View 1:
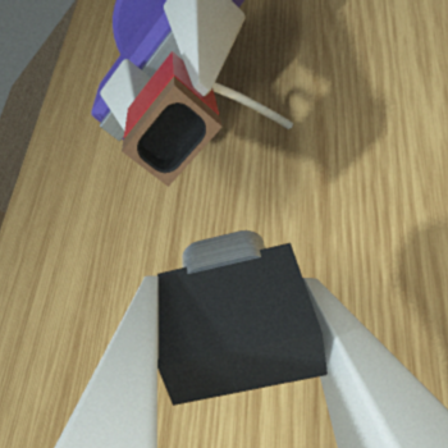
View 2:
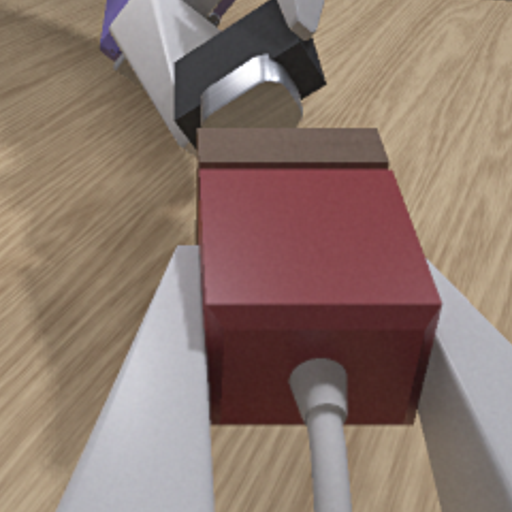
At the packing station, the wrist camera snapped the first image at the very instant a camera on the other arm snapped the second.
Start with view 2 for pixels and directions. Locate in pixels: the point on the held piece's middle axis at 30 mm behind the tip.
[243, 61]
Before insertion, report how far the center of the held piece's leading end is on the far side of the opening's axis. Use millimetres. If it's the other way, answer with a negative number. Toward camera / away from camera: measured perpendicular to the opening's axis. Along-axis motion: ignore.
15.5
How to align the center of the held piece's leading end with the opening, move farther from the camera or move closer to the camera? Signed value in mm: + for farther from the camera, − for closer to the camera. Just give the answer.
-15.5
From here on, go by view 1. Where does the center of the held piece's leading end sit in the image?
[224, 257]
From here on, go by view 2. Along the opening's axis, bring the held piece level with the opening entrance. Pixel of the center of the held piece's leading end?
[274, 270]
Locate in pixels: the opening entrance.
[282, 184]
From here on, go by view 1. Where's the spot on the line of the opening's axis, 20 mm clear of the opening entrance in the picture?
[172, 166]
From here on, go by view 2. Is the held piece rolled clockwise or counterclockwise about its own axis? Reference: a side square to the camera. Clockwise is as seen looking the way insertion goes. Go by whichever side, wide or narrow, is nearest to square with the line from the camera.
Clockwise
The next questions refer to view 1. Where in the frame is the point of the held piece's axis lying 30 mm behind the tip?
[238, 339]
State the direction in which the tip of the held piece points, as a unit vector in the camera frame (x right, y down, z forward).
[-0.03, -0.62, 0.78]
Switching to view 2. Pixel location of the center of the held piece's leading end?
[252, 122]
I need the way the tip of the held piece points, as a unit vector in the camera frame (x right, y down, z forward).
[0.00, 0.62, -0.79]
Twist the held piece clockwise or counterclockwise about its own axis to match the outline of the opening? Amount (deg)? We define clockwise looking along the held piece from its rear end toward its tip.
Counterclockwise, 35°
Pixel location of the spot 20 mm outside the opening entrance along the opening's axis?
[270, 121]
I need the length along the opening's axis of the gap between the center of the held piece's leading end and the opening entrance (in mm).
50.4 mm
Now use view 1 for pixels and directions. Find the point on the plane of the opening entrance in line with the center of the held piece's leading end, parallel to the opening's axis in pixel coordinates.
[209, 170]
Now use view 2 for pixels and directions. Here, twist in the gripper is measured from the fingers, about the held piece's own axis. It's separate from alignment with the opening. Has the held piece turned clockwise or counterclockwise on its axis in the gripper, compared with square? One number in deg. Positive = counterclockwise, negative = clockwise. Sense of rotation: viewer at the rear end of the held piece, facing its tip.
17
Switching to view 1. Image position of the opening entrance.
[171, 139]
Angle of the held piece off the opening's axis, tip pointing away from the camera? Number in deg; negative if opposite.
0
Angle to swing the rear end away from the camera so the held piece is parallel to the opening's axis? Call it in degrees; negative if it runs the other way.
0
